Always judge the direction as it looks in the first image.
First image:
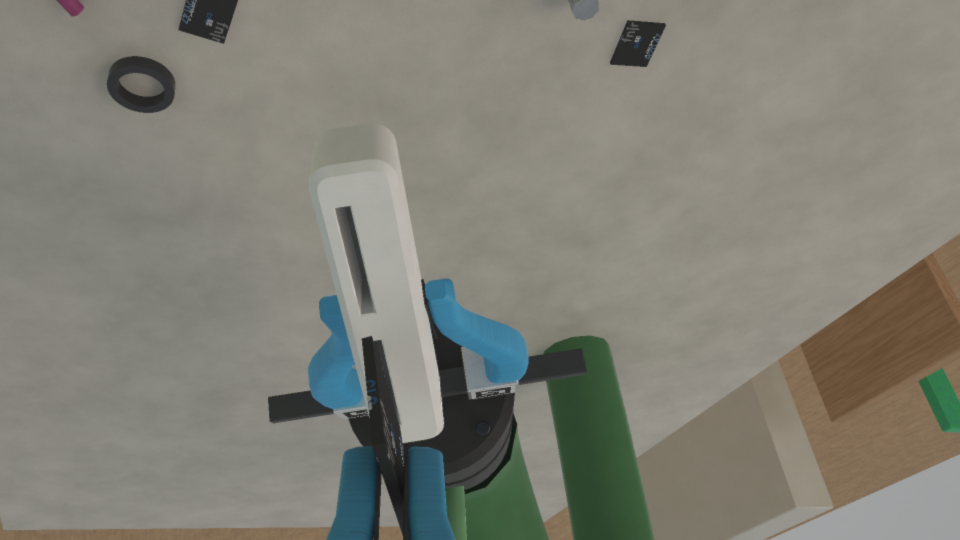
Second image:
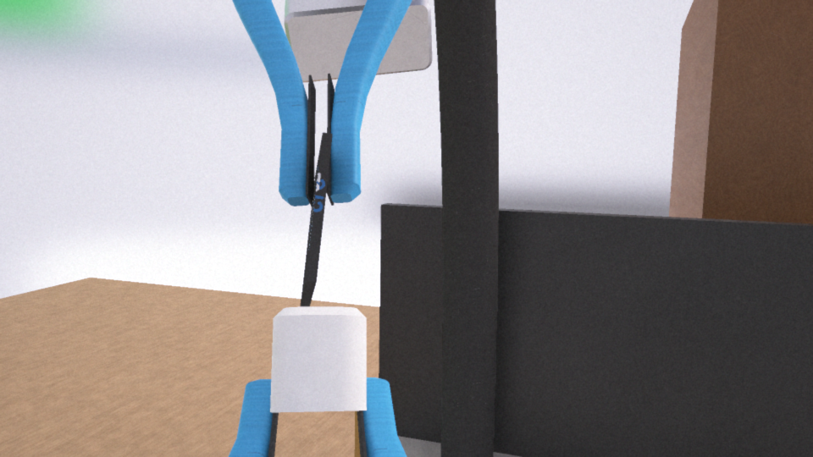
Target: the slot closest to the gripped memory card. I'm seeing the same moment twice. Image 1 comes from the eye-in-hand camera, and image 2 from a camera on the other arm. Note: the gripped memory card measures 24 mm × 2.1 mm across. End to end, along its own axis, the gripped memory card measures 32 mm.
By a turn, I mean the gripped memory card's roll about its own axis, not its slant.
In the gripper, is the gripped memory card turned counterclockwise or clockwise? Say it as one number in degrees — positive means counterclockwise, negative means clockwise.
15
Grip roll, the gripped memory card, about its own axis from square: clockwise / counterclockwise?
Counterclockwise
